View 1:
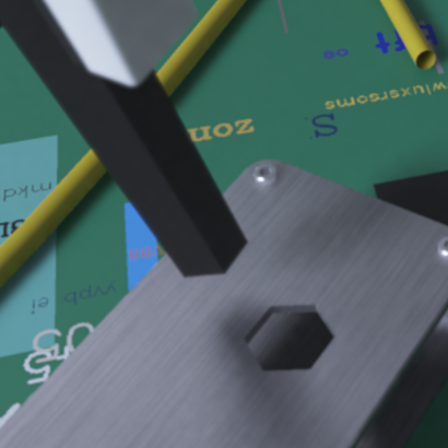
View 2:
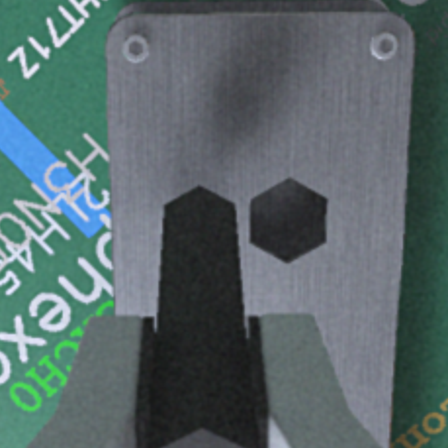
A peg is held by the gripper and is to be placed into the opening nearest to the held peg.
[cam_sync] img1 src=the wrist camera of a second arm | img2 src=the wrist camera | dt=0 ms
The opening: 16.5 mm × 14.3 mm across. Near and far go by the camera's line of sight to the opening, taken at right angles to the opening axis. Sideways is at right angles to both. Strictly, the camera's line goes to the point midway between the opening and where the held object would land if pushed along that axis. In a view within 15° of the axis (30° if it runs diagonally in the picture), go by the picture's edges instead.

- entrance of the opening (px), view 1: x=290, y=336
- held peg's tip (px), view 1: x=207, y=245
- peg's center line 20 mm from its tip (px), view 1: x=158, y=167
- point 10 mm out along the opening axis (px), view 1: x=278, y=302
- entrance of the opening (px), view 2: x=288, y=221
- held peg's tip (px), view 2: x=199, y=223
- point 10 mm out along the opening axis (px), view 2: x=293, y=236
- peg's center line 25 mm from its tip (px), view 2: x=200, y=289
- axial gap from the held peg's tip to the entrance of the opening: 12 mm
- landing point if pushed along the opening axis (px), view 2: x=199, y=204
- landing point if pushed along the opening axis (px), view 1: x=226, y=291

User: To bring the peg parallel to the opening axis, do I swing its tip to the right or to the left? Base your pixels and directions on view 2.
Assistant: left

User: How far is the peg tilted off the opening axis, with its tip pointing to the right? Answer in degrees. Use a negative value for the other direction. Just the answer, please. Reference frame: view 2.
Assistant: 2

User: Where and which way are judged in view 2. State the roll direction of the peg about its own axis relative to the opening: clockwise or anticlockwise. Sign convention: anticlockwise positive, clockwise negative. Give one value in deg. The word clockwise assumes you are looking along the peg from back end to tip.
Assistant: 0

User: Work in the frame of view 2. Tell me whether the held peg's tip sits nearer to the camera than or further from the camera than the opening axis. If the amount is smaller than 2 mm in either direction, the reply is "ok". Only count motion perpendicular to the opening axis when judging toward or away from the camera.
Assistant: nearer

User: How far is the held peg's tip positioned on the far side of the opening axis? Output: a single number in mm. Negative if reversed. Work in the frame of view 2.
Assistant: -6

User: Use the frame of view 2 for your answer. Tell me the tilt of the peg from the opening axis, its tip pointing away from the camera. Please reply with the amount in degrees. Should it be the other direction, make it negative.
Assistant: -8
